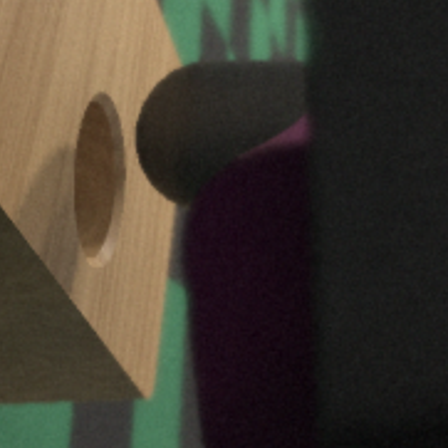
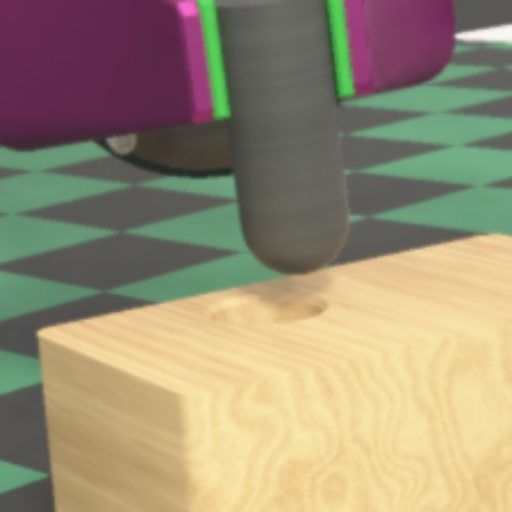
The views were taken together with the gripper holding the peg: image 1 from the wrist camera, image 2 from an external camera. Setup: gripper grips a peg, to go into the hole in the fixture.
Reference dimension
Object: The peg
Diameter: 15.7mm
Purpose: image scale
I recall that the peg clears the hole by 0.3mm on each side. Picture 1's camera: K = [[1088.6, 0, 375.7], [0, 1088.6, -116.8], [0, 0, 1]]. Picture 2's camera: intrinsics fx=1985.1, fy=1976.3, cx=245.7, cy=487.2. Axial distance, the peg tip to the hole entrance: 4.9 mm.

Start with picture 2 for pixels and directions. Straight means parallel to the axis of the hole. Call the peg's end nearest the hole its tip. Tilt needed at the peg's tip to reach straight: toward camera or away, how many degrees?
Toward, 2°
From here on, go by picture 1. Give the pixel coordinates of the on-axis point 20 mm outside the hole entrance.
[286, 169]
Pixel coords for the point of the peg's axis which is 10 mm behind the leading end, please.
[233, 134]
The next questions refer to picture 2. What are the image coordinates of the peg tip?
[301, 272]
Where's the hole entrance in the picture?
[266, 308]
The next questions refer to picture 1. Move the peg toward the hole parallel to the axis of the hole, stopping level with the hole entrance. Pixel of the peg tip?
[92, 136]
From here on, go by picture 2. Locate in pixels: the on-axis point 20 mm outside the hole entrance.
[257, 172]
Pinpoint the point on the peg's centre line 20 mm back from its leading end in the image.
[284, 136]
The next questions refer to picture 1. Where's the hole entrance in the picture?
[101, 178]
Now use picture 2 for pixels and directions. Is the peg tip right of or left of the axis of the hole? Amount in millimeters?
5.4 mm right
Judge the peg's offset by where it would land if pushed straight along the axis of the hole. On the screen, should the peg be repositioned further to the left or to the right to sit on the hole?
It should be repositioned further to the left.
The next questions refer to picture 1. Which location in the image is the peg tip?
[137, 134]
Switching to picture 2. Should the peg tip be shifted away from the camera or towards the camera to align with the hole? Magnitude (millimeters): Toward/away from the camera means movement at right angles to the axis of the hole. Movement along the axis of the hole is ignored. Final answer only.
0.9 mm towards
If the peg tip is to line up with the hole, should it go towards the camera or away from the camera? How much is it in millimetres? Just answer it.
0.9 mm towards
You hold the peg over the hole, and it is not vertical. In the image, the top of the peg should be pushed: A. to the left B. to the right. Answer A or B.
B
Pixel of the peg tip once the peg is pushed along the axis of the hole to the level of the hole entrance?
[303, 305]
